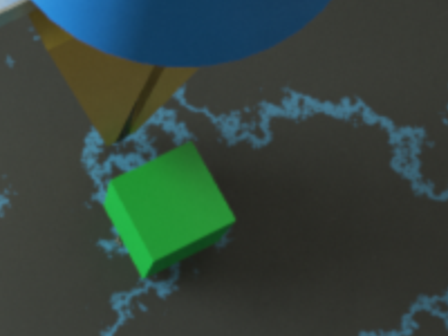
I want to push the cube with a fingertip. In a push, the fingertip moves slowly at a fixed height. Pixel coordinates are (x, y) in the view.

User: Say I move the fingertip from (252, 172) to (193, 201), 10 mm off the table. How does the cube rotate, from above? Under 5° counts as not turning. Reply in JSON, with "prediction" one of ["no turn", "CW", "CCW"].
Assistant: {"prediction": "no turn"}
